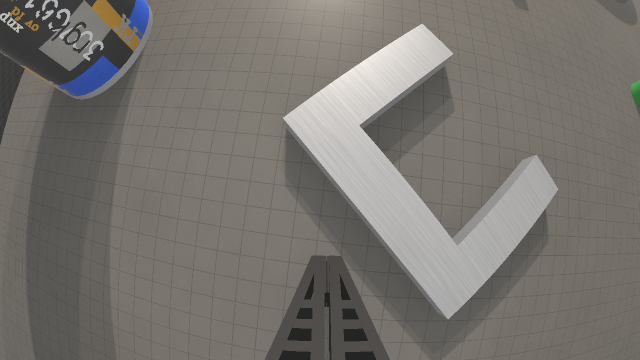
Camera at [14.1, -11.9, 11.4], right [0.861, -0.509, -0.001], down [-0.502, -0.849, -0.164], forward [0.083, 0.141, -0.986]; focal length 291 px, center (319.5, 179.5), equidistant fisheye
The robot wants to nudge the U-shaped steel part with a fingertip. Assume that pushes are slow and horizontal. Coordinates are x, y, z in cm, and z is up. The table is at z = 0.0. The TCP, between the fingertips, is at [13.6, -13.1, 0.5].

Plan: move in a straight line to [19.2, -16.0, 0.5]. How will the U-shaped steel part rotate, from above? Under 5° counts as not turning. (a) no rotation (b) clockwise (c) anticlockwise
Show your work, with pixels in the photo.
The push goes from [326, 263] to [477, 246].
In the photo, it goes mostly right.
The center of mass is at [425, 170].
The push's line passes below the center of mass.
Pushing right, below the center of mass, turns it counterclockwise.
Answer: c
